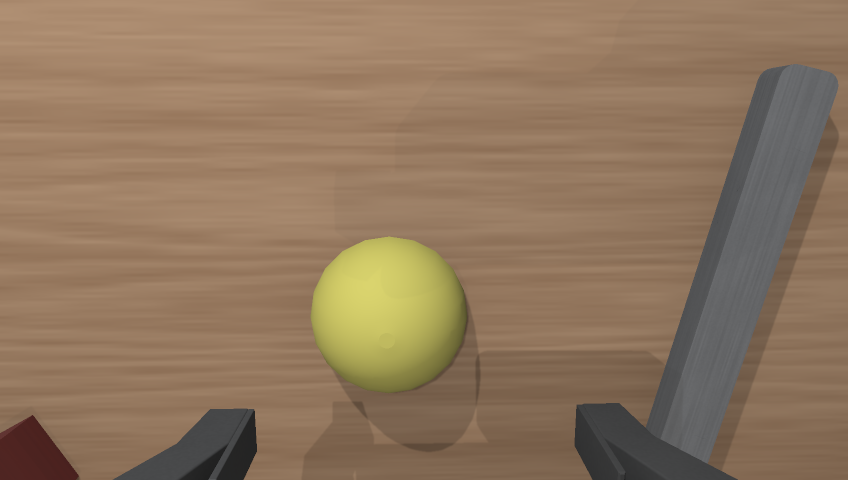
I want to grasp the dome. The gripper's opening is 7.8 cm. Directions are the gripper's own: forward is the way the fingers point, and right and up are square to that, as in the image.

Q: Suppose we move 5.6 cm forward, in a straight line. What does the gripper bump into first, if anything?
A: Nothing
